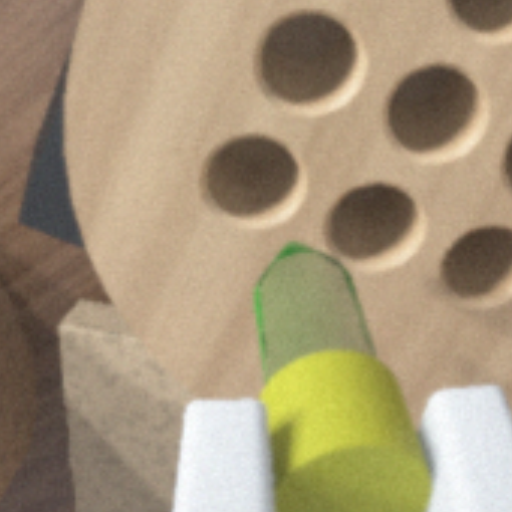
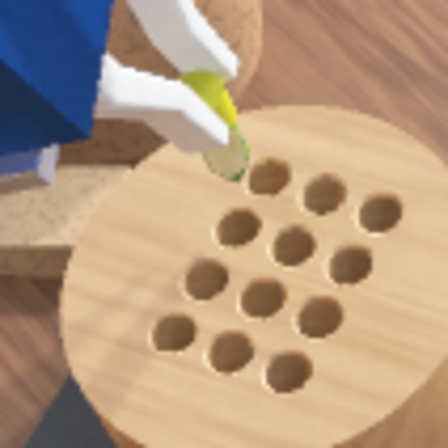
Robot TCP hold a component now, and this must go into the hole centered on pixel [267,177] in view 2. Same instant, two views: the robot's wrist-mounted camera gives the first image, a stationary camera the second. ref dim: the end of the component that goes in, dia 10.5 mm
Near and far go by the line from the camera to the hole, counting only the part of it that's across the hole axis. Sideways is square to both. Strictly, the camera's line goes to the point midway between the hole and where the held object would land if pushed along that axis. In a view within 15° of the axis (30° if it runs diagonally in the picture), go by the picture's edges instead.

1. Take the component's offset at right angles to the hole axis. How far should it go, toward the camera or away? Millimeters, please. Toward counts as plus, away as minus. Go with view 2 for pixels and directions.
-2.0 mm

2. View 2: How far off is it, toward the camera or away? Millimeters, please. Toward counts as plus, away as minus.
+2.0 mm

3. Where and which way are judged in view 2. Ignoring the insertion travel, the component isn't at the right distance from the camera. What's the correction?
Move it farther from the camera.

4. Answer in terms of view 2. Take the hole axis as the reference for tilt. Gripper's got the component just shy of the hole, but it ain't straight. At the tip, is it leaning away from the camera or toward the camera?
Away

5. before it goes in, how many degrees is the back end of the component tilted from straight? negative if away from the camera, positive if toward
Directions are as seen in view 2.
+5°

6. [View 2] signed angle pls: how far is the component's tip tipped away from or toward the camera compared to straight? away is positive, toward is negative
+5°

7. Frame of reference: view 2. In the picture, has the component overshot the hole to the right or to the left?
It has overshot to the left.
